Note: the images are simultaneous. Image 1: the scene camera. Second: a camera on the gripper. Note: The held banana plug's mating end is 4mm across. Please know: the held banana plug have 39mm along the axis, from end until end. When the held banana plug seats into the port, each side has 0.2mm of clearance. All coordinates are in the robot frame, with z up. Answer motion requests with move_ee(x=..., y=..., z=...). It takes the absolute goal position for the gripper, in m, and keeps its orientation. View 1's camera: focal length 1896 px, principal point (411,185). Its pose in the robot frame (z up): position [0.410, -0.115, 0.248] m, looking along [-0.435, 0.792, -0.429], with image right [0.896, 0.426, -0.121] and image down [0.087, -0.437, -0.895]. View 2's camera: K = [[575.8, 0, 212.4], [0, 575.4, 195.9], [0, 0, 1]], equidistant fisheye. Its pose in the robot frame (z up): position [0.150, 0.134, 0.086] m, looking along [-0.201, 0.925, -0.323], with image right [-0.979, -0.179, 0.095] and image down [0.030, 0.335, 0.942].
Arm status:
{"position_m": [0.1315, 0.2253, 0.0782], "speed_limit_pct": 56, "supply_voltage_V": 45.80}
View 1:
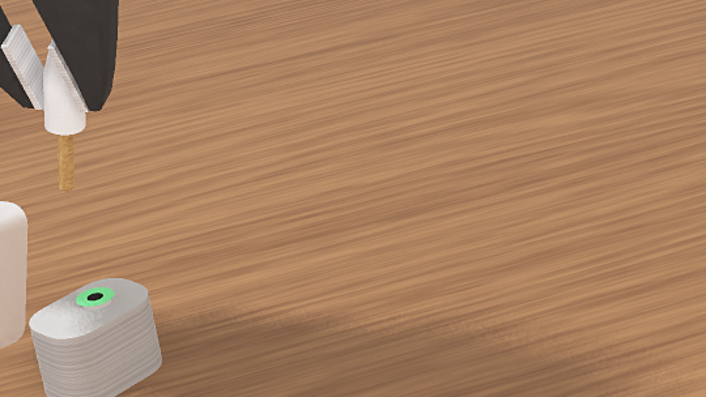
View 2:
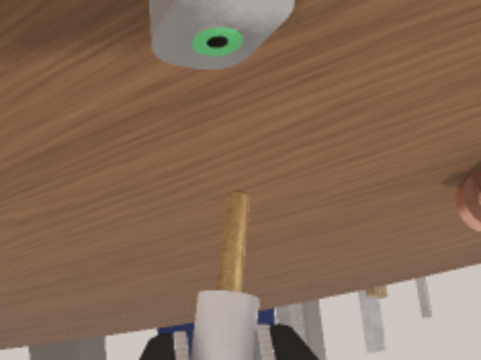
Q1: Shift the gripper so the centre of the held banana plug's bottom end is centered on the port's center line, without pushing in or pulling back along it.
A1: move_ee(x=0.1318, y=0.2266, z=0.0782)
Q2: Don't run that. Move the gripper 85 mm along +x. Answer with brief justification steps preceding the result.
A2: Now at [0.1315, 0.2253, 0.0782]
Move by [0.0850, 0.0000, 0.0000]
x: 0.1315 + 0.0850 = 0.2165
y: 0.2253 + 0.0000 = 0.2253
z: 0.0782 + 0.0000 = 0.0782
=> move_ee(x=0.2165, y=0.2253, z=0.0782)
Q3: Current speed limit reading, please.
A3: 56%
